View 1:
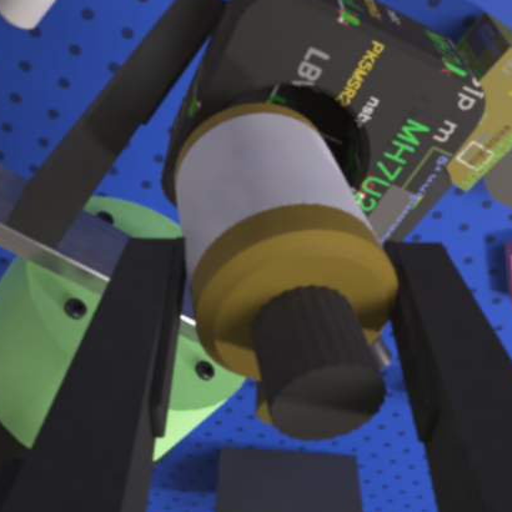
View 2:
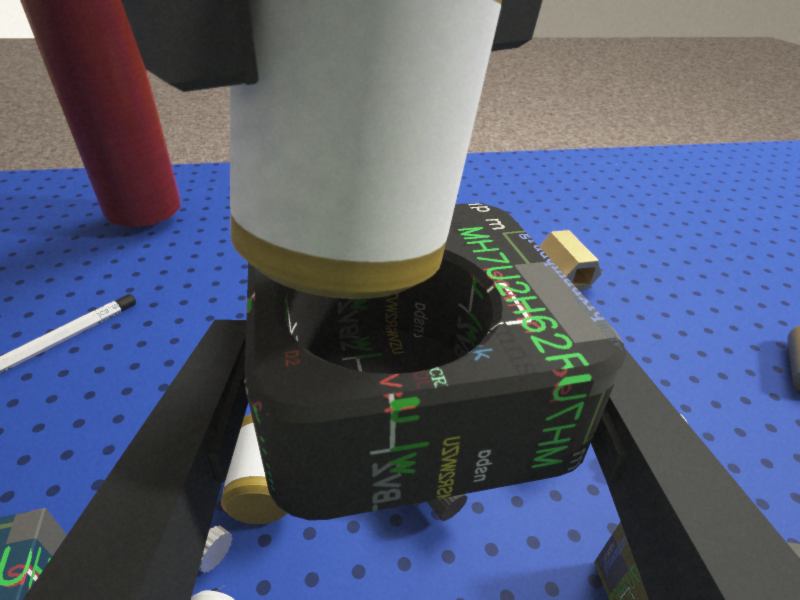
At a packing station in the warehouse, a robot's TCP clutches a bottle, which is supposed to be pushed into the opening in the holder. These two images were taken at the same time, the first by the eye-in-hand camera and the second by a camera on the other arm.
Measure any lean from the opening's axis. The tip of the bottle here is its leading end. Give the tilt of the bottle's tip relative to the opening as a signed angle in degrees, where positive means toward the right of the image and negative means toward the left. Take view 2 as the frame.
-8°

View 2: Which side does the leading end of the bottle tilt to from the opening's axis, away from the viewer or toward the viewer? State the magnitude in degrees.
Toward, 6°

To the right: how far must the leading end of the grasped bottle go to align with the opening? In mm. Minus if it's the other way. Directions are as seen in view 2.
+6.6

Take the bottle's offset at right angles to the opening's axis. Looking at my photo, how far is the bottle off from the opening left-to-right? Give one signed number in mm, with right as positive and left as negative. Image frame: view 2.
-6.6 mm

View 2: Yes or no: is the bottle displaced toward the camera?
Yes

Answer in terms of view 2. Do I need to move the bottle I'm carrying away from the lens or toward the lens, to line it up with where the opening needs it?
I need to move it away from the lens.
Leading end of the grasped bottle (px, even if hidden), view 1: (250, 168)
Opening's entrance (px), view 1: (284, 161)
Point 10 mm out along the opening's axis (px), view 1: (286, 192)
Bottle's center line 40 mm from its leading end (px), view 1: (309, 345)
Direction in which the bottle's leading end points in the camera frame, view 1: [-0.17, -0.60, 0.78]
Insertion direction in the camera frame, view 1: [0.01, -0.61, 0.79]
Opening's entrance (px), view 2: (388, 294)
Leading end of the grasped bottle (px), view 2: (337, 255)
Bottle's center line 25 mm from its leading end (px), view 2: (363, 30)
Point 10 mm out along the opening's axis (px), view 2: (390, 229)
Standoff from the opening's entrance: 7.0 mm
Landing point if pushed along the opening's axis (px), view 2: (340, 300)
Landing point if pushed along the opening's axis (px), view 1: (250, 147)
